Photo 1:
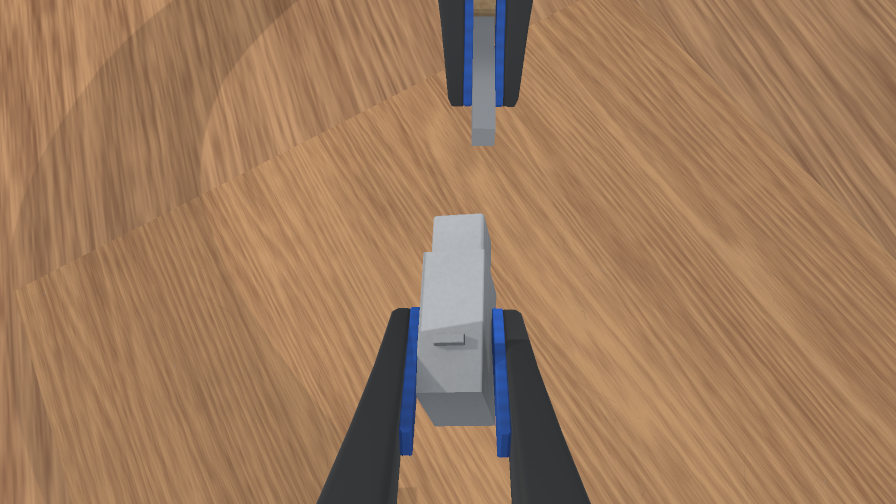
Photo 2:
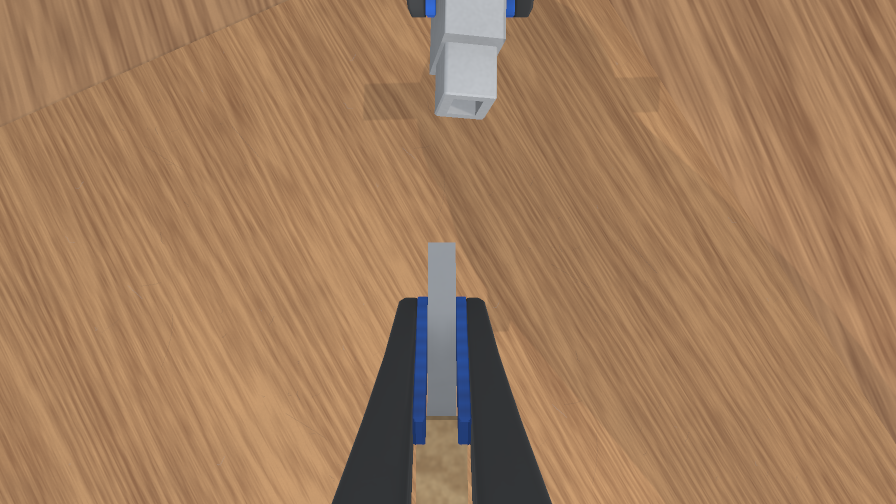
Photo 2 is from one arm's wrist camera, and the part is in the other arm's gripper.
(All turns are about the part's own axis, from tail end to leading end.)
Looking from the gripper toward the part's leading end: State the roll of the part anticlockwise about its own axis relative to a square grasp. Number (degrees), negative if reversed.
10
